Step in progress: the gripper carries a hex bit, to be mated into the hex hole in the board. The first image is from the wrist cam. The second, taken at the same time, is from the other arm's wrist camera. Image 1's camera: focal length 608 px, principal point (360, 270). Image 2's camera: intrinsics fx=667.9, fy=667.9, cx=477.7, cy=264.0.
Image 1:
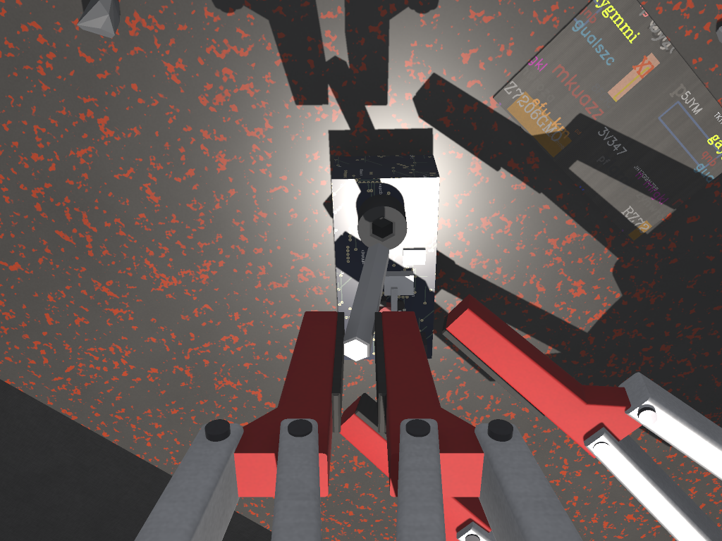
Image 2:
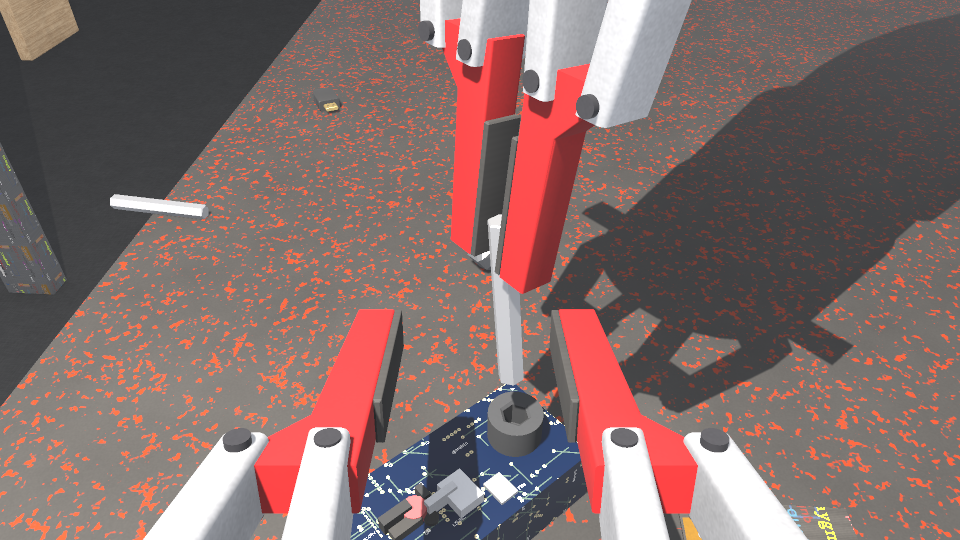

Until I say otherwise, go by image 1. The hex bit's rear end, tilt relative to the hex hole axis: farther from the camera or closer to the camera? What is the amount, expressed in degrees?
1° closer

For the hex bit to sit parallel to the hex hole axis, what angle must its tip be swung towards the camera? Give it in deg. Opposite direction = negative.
+1

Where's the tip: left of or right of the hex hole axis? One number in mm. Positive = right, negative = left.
-2

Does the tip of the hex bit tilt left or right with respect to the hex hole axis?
right

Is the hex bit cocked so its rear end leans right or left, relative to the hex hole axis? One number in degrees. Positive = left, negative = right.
+7

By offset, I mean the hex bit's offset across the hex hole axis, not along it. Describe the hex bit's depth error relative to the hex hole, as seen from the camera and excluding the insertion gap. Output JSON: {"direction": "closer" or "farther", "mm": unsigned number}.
{"direction": "farther", "mm": 1}
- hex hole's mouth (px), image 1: (382, 229)
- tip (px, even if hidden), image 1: (378, 252)
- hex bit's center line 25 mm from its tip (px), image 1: (369, 293)
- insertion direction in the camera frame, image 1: [0.01, -0.50, 0.87]
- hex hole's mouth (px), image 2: (515, 412)
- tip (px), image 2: (511, 377)
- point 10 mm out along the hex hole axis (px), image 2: (516, 391)
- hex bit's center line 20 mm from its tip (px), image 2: (507, 323)
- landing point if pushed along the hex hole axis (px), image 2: (509, 411)
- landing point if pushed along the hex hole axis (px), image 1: (377, 232)
